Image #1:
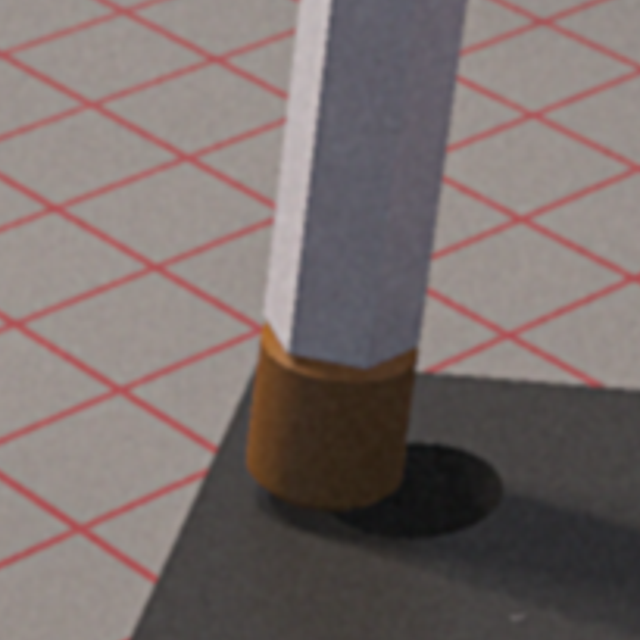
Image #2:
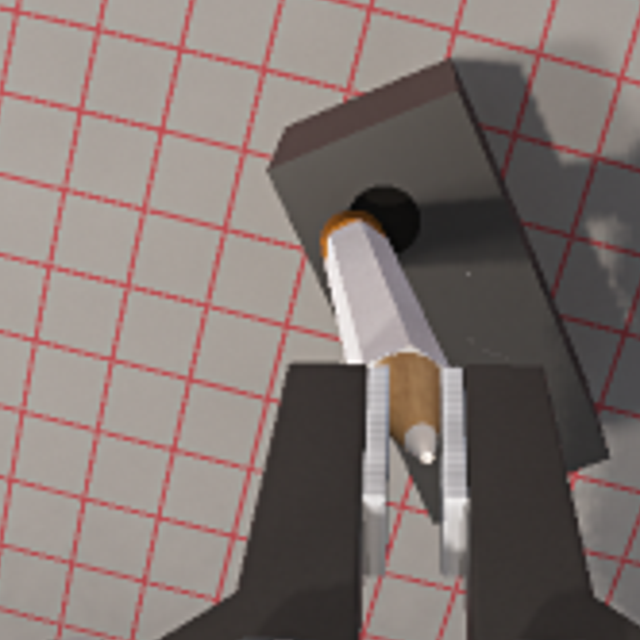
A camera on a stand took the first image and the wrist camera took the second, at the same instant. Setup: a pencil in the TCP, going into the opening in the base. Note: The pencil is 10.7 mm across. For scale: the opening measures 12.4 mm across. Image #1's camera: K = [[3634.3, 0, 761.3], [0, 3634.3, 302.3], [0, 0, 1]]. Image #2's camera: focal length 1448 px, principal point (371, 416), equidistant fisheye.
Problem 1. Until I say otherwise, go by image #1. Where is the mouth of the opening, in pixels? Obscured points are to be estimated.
(413, 489)

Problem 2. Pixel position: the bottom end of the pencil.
(322, 478)

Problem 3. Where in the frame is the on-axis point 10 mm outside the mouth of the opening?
(410, 364)

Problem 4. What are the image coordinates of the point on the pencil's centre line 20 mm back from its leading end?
(356, 219)

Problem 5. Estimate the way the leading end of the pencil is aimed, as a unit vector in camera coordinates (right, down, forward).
[-0.16, 0.88, 0.45]

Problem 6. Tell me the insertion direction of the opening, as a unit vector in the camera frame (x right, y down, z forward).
[-0.03, 0.87, 0.49]

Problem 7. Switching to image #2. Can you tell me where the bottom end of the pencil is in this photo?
(352, 240)

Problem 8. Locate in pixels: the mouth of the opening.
(384, 221)

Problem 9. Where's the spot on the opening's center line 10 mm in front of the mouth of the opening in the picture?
(382, 237)

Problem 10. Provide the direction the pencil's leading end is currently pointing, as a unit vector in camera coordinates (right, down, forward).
[-0.07, -0.29, 0.96]

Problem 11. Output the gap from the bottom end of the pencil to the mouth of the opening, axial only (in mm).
1

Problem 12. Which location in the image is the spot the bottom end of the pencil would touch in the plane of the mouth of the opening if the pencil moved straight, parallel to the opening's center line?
(352, 238)

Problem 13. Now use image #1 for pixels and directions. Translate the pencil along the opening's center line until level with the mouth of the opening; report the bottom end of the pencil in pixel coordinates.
(323, 488)

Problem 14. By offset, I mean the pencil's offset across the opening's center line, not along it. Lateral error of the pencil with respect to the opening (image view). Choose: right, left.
Left

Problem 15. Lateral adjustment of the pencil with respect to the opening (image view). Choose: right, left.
Right

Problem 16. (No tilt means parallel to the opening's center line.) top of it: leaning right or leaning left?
right

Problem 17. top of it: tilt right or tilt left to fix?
left

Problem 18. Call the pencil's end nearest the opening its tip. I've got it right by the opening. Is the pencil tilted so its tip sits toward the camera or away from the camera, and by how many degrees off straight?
Tip toward the camera, 2°

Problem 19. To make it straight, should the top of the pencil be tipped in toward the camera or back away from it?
It should be tipped 2 degrees in toward the camera.

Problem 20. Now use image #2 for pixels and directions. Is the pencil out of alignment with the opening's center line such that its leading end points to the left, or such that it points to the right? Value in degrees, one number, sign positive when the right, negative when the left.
-5
